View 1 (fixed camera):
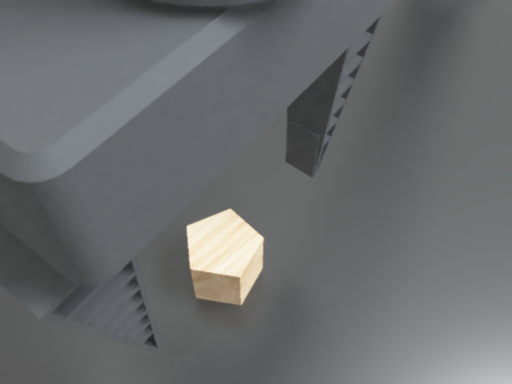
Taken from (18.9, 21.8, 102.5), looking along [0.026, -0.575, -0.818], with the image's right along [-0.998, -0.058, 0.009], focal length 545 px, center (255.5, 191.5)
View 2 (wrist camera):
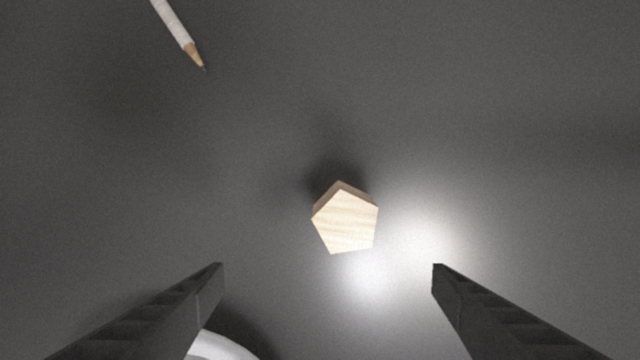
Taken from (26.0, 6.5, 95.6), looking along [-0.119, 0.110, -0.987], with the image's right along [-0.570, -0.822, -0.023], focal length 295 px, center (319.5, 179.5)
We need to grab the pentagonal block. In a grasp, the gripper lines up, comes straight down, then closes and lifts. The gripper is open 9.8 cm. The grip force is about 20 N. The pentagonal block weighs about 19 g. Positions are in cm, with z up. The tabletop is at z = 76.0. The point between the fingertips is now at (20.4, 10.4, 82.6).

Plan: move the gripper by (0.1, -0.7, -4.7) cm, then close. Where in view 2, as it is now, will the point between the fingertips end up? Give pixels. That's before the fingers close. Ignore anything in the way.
(335, 234)

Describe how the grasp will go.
It's held firmly, and lifts cleanly.
